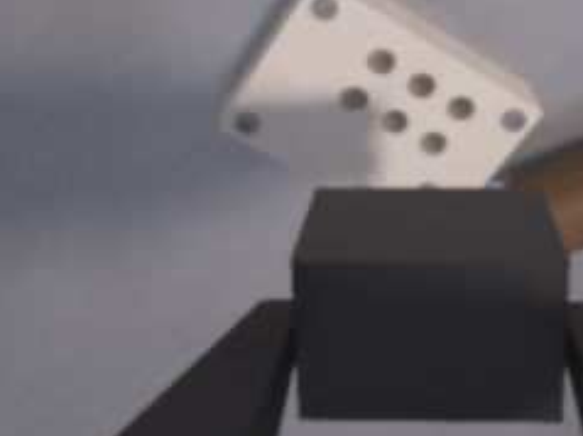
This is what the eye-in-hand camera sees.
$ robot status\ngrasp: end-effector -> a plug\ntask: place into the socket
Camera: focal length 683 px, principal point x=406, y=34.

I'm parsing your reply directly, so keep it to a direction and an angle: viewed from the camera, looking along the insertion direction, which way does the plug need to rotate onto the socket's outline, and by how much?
clockwise 35°
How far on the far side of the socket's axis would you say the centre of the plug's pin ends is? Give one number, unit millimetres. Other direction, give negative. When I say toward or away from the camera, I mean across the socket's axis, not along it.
-1
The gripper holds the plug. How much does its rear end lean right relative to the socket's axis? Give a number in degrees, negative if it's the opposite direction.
-4
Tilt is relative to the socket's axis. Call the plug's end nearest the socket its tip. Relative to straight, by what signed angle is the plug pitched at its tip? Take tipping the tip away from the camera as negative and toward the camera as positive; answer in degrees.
-11°
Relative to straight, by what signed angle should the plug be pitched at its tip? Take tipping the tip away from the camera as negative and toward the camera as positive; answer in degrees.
+11°
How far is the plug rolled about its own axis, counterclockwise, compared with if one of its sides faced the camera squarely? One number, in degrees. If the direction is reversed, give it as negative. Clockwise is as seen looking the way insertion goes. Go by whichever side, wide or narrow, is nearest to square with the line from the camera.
-1
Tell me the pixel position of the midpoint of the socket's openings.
x=407, y=105
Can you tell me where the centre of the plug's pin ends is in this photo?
x=428, y=223
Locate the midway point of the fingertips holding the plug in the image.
x=429, y=310
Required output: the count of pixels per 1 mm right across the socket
4.0
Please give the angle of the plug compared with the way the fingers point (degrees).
0°
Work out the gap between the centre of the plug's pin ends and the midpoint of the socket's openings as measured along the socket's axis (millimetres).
47 mm
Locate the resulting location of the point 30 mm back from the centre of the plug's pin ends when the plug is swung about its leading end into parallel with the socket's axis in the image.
x=448, y=357
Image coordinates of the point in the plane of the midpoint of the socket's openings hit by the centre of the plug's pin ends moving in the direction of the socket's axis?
x=409, y=102
